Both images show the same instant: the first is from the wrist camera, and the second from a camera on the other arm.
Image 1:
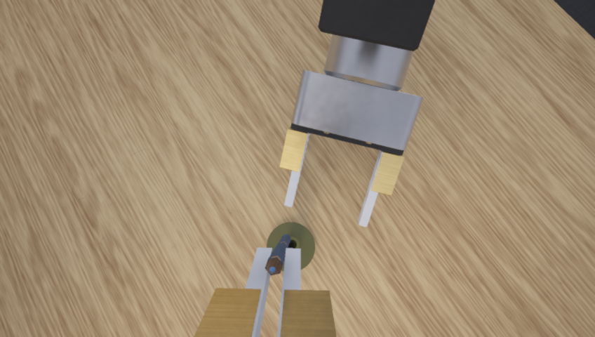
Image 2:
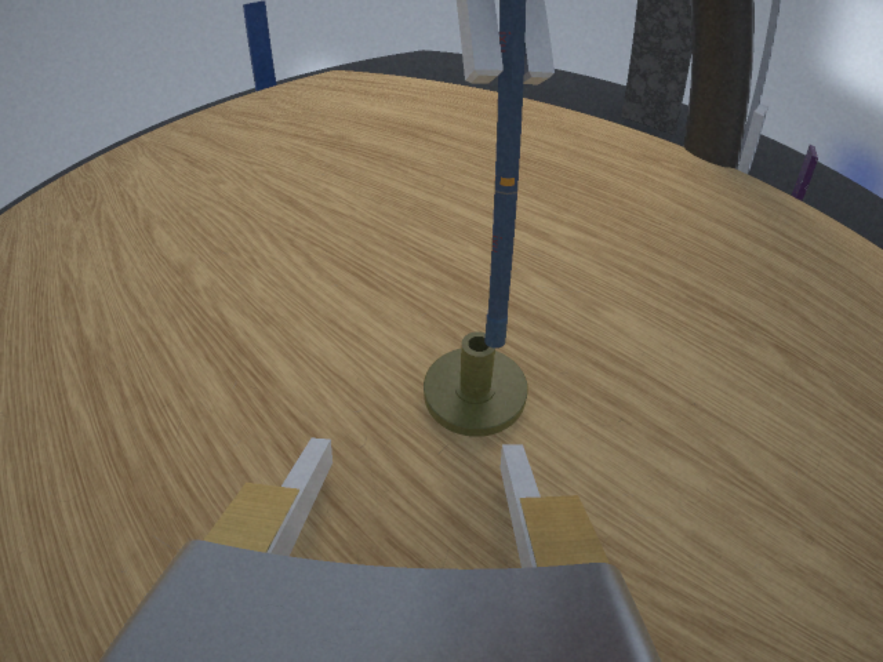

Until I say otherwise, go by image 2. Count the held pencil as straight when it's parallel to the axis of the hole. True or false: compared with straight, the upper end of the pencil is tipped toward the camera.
False
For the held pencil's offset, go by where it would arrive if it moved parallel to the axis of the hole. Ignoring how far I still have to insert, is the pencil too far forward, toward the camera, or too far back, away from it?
It's too far forward.
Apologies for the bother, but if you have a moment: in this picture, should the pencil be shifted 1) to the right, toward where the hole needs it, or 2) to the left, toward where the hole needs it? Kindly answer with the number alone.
2
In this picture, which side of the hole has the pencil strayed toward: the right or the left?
It has strayed toward the right.
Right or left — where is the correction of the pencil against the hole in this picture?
Left
